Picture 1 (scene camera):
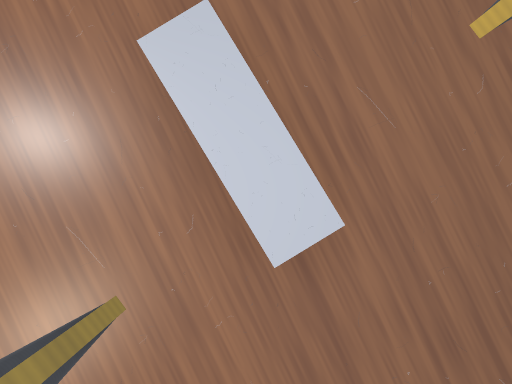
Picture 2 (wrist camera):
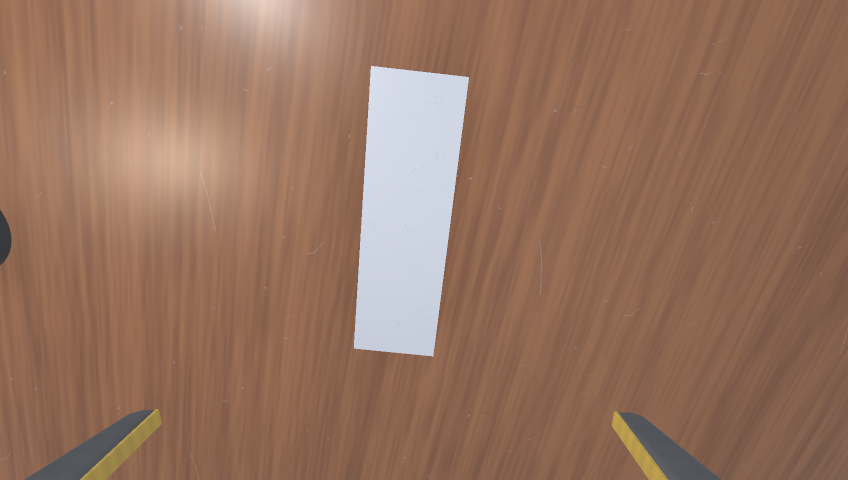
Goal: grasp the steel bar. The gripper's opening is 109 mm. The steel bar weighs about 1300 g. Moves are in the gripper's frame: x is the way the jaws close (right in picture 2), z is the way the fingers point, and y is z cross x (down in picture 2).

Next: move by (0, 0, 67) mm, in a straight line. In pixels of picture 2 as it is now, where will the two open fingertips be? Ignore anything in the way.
(280, 300) and (528, 300)

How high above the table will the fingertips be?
46 mm

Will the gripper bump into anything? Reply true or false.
false

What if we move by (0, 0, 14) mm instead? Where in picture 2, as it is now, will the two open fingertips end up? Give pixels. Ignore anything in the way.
(199, 378) and (585, 380)

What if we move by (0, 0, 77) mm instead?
(289, 291) and (522, 291)
